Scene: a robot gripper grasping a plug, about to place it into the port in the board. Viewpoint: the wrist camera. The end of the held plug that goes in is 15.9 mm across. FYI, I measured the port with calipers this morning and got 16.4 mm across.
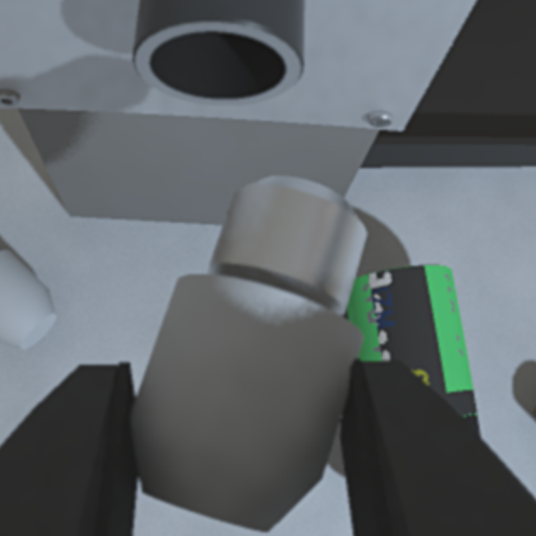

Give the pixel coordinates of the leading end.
[304, 199]
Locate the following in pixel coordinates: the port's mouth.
[217, 67]
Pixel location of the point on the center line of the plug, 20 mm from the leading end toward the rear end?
[252, 364]
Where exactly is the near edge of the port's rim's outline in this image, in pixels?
[215, 30]
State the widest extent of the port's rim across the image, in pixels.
137
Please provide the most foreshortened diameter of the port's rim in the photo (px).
68
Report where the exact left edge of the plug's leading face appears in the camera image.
[258, 185]
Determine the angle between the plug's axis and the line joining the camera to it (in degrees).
68.1
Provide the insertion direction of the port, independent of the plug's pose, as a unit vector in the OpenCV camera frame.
[0.04, -0.95, 0.31]
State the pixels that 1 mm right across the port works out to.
8.4
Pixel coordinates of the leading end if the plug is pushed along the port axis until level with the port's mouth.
[306, 84]
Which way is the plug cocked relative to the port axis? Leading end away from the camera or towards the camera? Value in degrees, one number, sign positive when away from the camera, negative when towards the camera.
+1.4
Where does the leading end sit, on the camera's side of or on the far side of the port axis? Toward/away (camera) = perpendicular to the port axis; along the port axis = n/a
Far side
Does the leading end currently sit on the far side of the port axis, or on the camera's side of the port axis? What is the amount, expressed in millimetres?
3.3 mm to the far side
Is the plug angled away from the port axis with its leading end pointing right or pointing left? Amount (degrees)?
15.2 deg right
